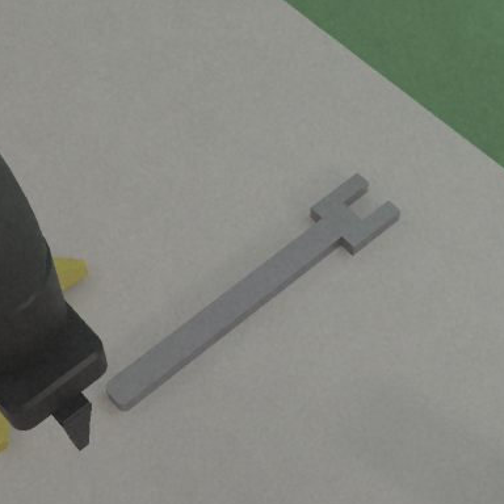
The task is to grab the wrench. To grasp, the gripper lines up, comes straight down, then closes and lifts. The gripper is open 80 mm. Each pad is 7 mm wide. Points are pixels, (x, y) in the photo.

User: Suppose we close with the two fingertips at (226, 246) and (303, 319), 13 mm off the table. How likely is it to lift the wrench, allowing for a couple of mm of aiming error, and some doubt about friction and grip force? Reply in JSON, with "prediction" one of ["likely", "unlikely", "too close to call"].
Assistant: {"prediction": "too close to call"}
